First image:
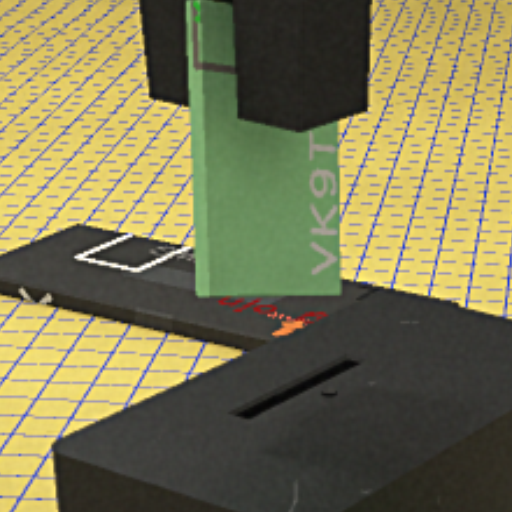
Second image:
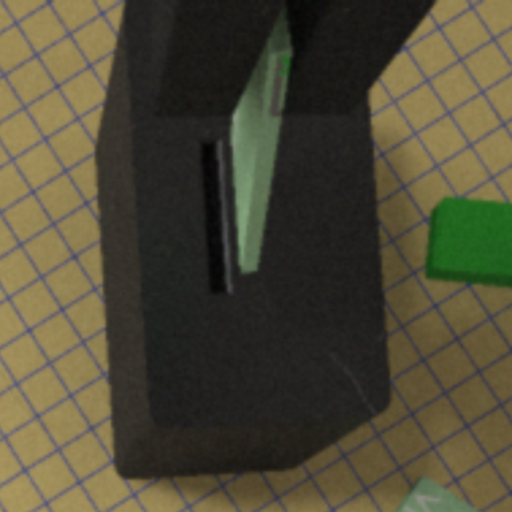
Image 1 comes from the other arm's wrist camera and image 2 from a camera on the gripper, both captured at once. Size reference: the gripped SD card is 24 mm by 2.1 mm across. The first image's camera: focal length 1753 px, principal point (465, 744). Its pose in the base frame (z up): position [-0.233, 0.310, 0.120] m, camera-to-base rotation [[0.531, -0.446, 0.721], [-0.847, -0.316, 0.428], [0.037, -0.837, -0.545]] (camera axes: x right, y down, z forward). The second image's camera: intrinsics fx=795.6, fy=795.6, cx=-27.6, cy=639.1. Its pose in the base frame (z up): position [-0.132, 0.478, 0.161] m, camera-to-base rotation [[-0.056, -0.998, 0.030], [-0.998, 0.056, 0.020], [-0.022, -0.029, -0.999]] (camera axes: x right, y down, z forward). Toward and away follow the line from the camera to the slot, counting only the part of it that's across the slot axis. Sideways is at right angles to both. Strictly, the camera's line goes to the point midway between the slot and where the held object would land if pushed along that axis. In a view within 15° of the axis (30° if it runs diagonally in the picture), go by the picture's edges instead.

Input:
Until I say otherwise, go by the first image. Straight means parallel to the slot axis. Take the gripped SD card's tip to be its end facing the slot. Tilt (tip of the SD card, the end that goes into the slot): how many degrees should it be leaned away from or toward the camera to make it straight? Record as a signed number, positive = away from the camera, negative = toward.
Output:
18°

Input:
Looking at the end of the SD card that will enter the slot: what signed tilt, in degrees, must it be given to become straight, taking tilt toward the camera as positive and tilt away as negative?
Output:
-18°

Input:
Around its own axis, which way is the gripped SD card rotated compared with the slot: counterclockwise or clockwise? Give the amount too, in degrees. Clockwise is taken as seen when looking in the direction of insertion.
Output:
clockwise, 3 deg

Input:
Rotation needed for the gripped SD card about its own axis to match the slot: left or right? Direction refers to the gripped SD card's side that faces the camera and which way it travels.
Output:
right

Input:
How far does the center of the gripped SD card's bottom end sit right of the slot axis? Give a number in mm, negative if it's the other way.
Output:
-3.3

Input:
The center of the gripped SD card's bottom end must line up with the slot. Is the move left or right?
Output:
right

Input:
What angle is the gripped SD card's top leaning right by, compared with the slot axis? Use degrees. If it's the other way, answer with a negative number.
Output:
0

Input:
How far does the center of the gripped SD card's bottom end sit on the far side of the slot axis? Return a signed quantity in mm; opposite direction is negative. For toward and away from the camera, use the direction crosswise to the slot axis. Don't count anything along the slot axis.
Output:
-4.3
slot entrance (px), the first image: (299, 385)
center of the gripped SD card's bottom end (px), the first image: (271, 296)
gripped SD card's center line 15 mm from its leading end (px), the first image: (268, 165)
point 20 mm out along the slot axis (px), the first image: (297, 228)
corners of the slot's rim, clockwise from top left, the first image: (231, 412), (347, 355), (363, 360), (248, 417)
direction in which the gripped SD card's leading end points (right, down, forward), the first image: [0.00, 0.97, 0.26]
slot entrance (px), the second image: (215, 216)
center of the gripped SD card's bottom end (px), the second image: (243, 202)
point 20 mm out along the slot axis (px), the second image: (257, 132)
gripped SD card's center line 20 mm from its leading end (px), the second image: (259, 71)
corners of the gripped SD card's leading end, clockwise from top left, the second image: (231, 136), (246, 133), (256, 271), (240, 273)
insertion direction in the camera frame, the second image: [0.02, 0.03, 1.00]
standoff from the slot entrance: 13.1 mm
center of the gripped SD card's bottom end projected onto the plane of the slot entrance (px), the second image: (217, 249)
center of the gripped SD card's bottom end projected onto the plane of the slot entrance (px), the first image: (274, 398)

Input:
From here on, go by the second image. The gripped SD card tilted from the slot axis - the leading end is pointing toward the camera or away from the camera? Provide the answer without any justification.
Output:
toward

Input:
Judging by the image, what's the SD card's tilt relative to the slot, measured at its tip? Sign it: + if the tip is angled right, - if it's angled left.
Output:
17°

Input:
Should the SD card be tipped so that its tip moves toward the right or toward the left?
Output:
Its tip should move toward the left.
